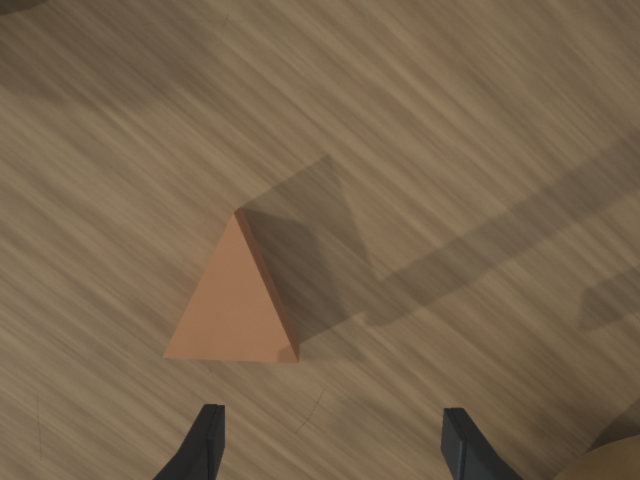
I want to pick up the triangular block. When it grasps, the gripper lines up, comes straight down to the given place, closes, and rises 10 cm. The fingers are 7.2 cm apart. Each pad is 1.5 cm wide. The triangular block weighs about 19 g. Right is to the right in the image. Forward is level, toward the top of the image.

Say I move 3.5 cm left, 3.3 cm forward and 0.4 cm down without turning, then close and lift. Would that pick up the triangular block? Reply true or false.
false

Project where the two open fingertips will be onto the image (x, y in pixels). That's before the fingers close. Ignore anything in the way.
(114, 328) and (336, 332)

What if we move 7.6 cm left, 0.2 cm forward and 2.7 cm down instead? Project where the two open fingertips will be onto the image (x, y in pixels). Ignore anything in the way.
(36, 382) and (226, 385)

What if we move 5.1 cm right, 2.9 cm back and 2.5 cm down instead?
(369, 456) and (549, 458)
